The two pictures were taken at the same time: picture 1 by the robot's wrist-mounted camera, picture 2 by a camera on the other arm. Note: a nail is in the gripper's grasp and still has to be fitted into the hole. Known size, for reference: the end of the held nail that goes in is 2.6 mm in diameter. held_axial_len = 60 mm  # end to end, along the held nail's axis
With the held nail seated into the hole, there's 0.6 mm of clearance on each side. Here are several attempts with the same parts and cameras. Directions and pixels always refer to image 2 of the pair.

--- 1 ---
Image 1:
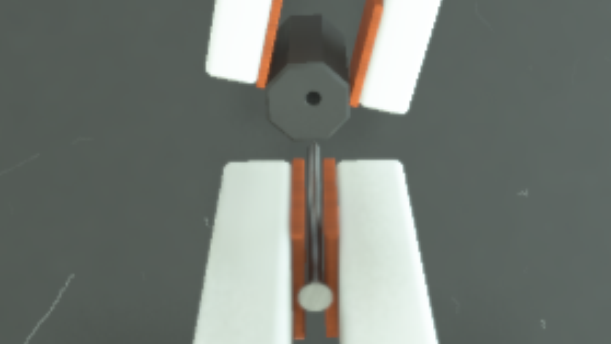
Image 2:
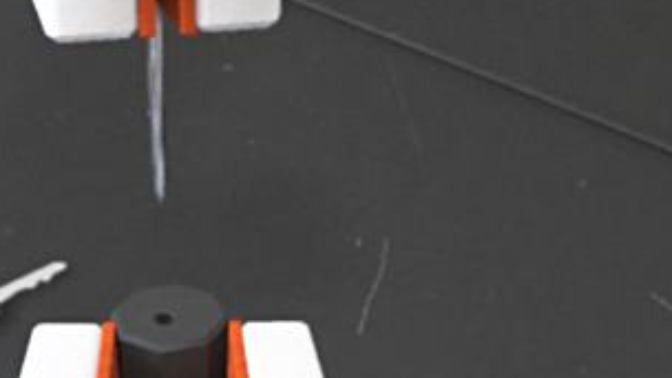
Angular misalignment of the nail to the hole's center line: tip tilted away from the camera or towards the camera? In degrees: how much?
0 degrees

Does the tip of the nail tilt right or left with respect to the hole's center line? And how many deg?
0 degrees

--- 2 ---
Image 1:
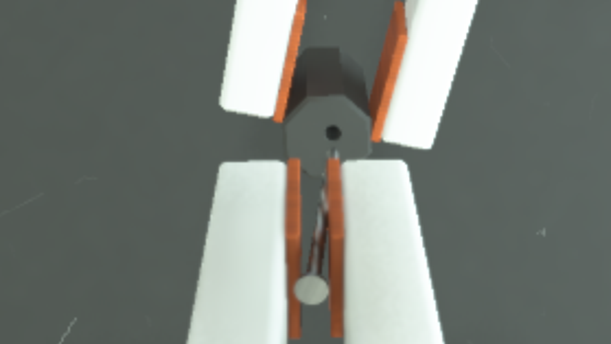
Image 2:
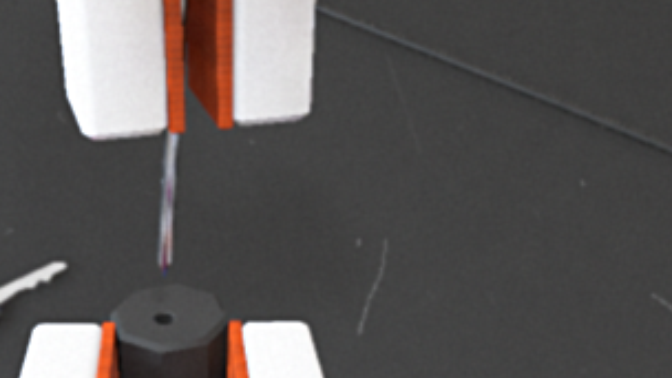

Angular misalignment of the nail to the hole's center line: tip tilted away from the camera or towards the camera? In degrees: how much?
Towards, 1 degree

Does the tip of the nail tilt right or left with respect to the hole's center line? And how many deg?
Left, 5 degrees

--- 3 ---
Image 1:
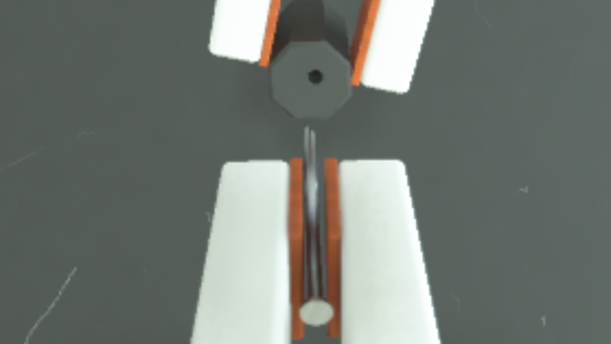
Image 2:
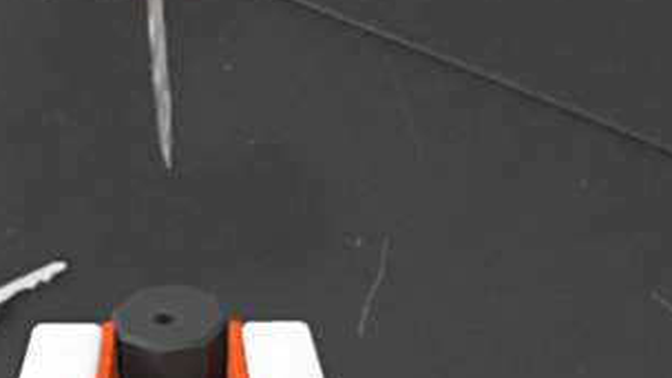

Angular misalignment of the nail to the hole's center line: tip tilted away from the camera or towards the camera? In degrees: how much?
Towards, 8 degrees

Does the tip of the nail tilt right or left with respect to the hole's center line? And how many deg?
Right, 3 degrees

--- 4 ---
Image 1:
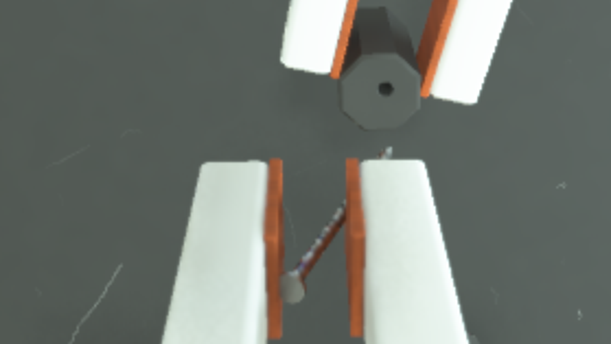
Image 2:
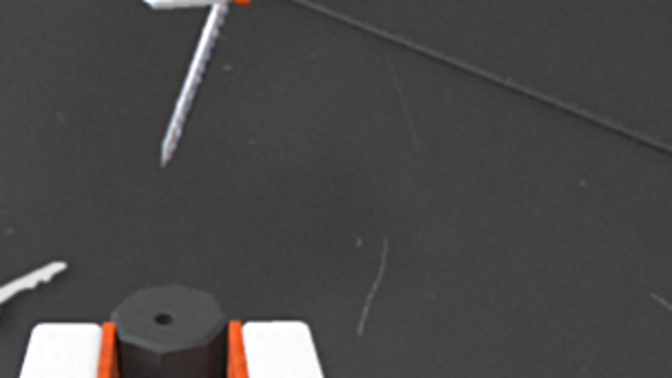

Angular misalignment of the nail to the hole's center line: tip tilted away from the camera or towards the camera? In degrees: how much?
Towards, 3 degrees

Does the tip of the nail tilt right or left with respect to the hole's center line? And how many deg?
Left, 21 degrees

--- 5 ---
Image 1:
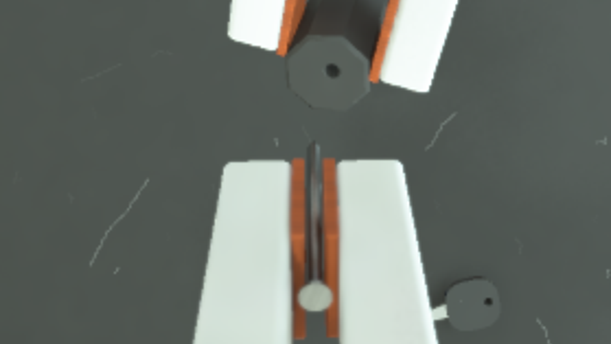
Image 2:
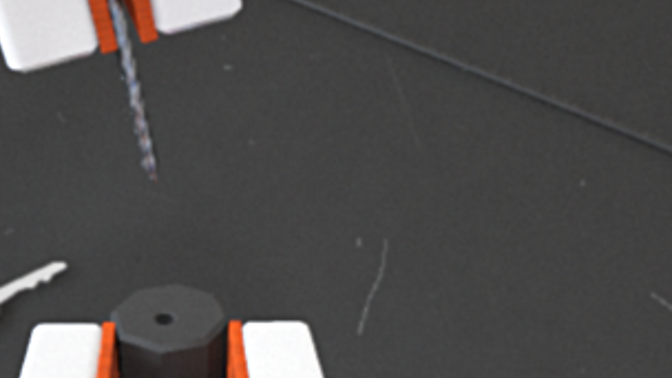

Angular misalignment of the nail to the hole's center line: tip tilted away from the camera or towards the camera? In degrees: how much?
Away, 10 degrees

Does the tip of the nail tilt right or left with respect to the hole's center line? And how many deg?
Right, 9 degrees
